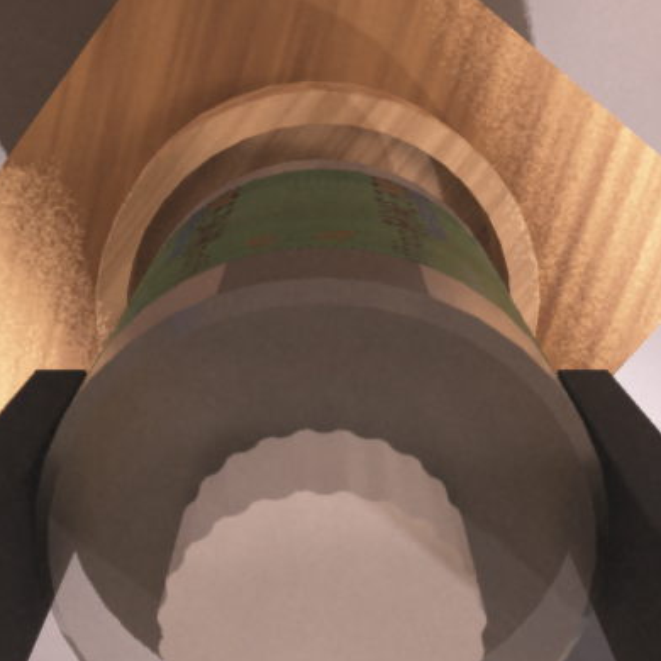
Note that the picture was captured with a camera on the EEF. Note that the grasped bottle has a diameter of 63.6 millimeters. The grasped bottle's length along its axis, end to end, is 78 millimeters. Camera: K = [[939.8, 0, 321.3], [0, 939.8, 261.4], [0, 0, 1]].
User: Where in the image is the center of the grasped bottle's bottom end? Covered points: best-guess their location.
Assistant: (321,335)
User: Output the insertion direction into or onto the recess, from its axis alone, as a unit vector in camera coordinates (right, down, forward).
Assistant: [-0.07, -0.30, 0.95]
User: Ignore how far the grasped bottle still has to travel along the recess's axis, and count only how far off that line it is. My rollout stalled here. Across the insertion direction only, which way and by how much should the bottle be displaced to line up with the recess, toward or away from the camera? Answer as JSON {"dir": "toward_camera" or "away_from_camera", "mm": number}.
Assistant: {"dir": "toward_camera", "mm": 2.9}
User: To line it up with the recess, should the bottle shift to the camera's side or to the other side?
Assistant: the camera's side
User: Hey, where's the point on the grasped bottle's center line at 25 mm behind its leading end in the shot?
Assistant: (321,396)
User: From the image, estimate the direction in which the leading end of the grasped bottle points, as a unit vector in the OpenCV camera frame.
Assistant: [0.00, -0.30, 0.95]
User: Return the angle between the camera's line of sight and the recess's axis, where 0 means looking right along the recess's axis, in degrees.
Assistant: 20.9
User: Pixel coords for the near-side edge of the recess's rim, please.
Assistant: (285,127)
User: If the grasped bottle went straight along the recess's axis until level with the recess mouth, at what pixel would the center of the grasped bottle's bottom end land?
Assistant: (320,330)
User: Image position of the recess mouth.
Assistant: (321,315)
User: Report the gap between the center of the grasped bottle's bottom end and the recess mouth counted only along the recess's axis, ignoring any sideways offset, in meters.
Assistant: 0.0022
